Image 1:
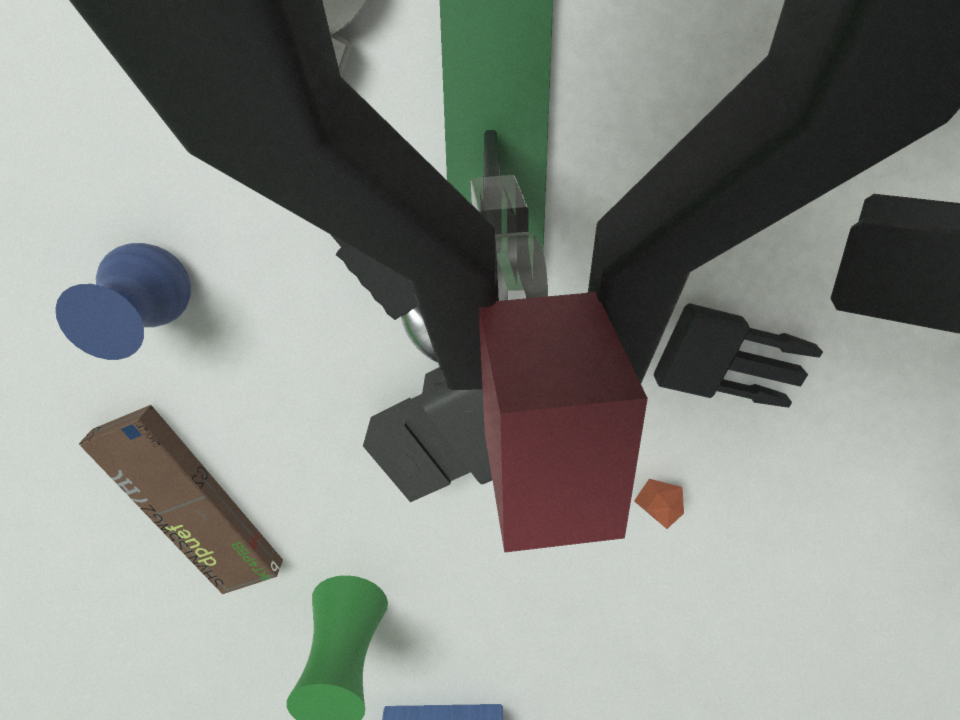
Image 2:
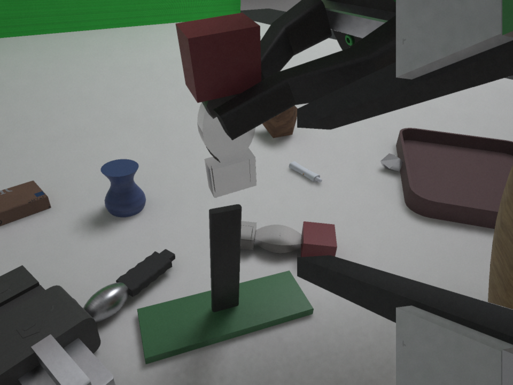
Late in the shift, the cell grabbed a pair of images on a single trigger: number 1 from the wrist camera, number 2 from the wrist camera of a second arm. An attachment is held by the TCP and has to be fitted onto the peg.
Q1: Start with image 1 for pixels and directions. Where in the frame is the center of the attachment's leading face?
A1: [494, 223]

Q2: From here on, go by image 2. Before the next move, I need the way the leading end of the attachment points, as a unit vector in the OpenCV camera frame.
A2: [0.03, 0.75, 0.67]

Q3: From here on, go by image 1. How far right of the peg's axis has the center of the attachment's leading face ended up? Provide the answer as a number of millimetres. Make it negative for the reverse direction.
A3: 0.4

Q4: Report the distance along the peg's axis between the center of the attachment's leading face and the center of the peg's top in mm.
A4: 11.4 mm

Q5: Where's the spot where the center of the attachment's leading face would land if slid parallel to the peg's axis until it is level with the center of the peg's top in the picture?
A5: [493, 206]

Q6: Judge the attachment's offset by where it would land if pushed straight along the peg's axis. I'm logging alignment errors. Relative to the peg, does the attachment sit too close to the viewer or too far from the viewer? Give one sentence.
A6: It sits too close to the viewer.

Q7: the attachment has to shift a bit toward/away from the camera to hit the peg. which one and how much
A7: away, 3.1 mm

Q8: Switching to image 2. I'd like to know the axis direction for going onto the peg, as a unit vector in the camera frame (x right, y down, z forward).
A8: [-0.05, 0.84, 0.54]

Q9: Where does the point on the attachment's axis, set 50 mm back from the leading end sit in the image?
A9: [221, 75]

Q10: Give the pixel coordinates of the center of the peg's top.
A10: [225, 208]

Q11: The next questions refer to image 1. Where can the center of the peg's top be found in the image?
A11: [492, 221]

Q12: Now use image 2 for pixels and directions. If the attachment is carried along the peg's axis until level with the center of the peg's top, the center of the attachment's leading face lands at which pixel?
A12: [232, 208]

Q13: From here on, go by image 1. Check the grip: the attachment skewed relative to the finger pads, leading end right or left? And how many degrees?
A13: Left, 7.9°

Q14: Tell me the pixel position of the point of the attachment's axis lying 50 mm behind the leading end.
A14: [541, 387]

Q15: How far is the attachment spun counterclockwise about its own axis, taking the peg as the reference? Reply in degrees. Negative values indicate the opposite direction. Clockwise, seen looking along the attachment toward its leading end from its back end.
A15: 1.9

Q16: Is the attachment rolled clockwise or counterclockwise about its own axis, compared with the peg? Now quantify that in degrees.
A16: Counterclockwise, 1.9°

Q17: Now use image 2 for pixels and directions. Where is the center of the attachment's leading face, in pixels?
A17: [232, 186]

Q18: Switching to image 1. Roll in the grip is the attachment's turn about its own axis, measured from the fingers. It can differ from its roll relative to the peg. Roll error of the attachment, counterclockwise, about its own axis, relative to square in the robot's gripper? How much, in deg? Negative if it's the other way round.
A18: -0.7

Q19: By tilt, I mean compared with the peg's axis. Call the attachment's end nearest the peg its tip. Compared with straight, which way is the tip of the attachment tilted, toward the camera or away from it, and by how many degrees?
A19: Toward the camera, 7.5°

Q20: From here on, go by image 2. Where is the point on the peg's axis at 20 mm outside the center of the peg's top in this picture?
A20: [225, 169]

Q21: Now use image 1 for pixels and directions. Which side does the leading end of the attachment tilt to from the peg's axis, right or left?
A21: Left

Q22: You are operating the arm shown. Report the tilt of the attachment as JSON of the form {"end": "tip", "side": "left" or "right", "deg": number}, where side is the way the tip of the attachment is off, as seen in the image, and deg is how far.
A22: {"end": "tip", "side": "left", "deg": 6.4}

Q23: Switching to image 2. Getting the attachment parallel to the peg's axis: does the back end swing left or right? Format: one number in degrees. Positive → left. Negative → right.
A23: -4.9

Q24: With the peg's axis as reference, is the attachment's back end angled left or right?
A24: Left
